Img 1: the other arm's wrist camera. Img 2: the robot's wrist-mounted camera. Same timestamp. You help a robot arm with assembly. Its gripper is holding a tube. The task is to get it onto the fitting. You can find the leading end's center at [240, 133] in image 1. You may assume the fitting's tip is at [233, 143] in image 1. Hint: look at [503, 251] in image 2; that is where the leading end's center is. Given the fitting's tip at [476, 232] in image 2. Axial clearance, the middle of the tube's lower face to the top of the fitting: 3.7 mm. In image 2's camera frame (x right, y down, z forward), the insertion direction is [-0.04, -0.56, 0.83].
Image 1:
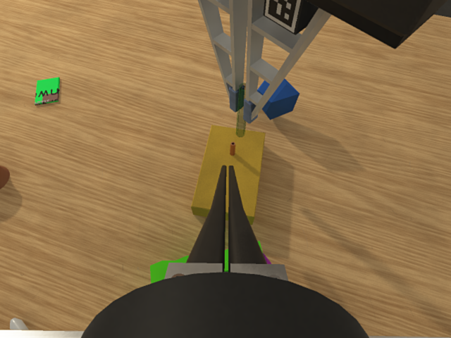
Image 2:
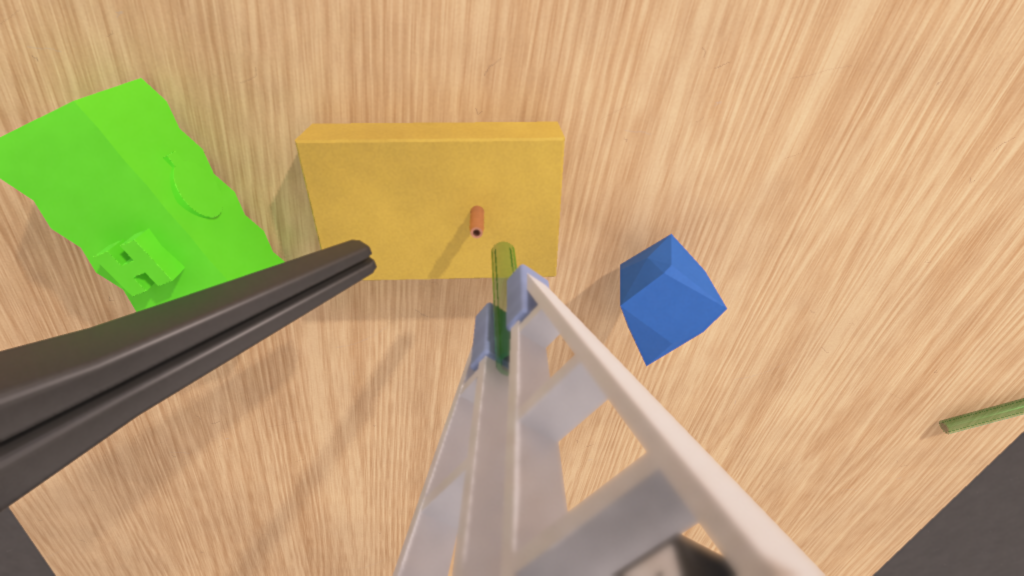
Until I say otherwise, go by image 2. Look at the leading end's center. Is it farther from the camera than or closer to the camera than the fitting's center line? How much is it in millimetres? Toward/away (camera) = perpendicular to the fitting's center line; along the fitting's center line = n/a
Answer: 4.3 mm farther

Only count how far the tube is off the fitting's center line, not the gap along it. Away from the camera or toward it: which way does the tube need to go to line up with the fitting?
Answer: toward
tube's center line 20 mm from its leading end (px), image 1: [241, 117]
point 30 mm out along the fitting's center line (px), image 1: [234, 118]
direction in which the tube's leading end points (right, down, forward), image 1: [-0.01, 0.49, 0.87]
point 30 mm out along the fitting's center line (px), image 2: [474, 289]
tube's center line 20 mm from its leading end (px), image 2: [506, 289]
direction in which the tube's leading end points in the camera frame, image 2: [-0.05, -0.56, 0.83]
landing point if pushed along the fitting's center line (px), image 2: [502, 245]
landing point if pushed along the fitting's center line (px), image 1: [240, 136]
